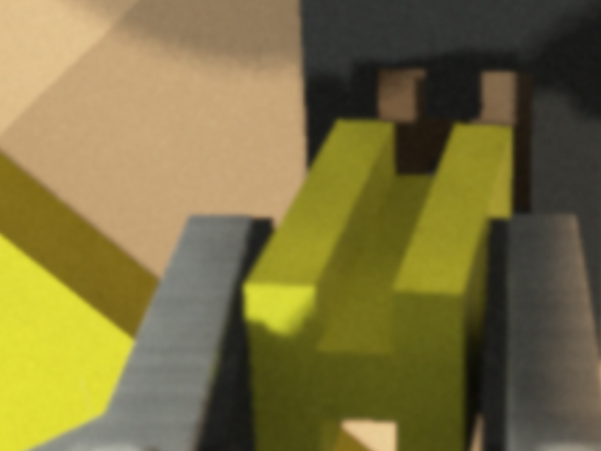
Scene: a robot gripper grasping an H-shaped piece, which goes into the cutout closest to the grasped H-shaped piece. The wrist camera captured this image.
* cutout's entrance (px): x=452, y=146
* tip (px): x=425, y=204
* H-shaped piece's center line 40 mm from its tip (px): x=363, y=368
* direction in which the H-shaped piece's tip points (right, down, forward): [0.09, -0.36, 0.93]
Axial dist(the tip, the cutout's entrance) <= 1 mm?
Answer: no
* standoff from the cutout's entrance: 20.3 mm
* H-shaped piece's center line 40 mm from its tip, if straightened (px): x=369, y=382
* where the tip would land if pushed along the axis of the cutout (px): x=447, y=137
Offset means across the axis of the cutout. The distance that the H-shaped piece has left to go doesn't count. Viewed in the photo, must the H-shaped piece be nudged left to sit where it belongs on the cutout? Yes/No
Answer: No
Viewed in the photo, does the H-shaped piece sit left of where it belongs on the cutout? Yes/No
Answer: Yes
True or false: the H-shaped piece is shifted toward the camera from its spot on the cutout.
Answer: True
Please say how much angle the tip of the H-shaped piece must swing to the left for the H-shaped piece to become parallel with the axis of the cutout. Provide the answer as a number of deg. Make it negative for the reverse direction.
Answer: 1
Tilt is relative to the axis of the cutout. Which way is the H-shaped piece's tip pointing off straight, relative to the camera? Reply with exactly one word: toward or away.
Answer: away
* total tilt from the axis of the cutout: 2°
